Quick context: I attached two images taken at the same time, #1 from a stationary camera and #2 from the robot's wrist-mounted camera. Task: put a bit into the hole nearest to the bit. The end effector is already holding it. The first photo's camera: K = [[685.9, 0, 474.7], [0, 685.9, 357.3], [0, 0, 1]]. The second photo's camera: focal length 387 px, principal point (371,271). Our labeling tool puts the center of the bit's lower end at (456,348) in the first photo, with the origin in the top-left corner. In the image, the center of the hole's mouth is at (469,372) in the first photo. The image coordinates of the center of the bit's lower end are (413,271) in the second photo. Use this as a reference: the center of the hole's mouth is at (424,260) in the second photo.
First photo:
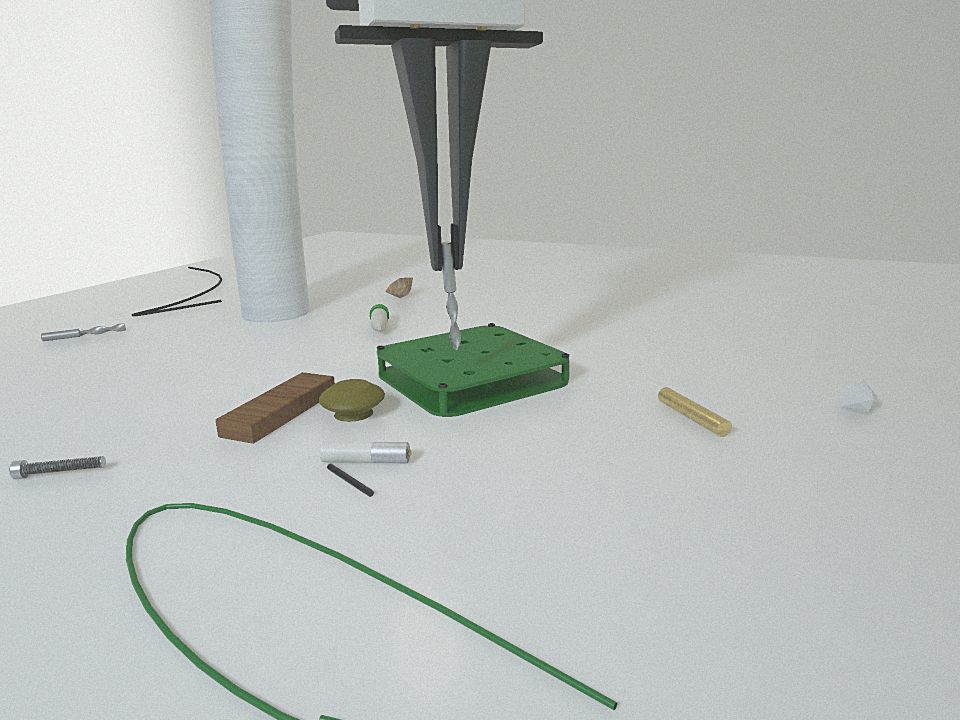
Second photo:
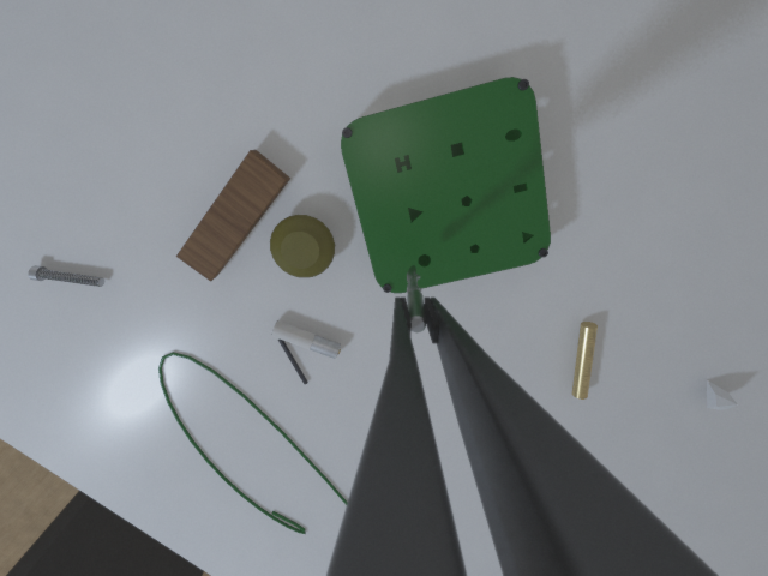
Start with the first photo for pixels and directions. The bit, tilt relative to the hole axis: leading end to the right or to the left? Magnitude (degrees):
Right, 3 degrees
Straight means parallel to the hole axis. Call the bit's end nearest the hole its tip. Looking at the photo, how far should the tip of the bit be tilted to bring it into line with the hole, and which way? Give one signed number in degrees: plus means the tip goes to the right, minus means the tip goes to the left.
-3°
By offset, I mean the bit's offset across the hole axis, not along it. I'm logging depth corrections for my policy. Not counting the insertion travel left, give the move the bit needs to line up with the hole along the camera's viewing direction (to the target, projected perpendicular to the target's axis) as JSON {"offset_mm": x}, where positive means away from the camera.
{"offset_mm": 3}
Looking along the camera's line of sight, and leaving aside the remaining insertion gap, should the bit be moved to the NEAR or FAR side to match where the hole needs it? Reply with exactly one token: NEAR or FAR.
FAR
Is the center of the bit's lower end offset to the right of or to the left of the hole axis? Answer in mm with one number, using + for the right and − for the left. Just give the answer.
-7
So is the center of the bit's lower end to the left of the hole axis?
Yes
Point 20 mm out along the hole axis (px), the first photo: (468,341)
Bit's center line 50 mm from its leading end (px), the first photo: (447,265)
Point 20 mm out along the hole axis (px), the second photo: (428,272)
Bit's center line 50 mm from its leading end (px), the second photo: (415,310)
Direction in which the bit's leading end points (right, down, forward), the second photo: [0.08, -0.32, 0.94]
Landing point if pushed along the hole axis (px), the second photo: (410,261)
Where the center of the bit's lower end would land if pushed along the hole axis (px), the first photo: (457,374)
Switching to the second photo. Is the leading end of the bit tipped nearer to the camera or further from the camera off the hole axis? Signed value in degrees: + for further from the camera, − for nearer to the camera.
+1
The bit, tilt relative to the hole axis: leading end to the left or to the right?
Right
